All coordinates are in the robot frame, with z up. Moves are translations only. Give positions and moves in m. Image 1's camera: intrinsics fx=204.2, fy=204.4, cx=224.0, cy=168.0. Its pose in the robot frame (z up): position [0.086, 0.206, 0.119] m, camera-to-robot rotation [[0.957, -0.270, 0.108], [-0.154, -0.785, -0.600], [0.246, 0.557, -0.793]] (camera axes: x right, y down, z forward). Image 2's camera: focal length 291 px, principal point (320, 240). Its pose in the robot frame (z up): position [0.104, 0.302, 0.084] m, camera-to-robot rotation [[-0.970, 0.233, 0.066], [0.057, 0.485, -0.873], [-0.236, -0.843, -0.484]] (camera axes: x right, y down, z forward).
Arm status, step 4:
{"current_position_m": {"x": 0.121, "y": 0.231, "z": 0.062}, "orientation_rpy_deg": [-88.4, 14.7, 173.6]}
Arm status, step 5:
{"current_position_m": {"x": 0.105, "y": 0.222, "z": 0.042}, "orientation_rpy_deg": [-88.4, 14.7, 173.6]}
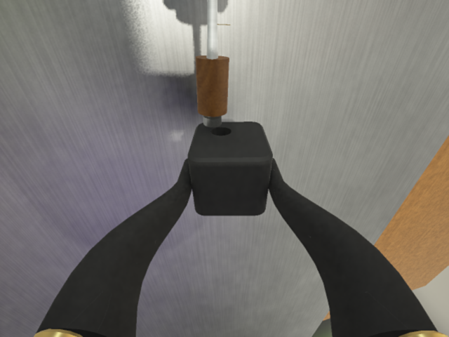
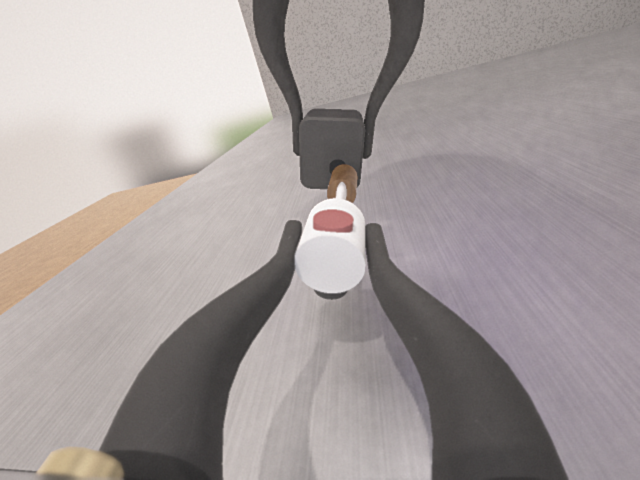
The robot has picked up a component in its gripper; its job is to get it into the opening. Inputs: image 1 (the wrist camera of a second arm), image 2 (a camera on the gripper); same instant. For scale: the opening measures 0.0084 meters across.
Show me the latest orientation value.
[-88.4, 14.7, 173.6]

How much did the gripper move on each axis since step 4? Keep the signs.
{"x": -0.016, "y": -0.009, "z": -0.020}

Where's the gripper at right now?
{"x": 0.105, "y": 0.222, "z": 0.042}
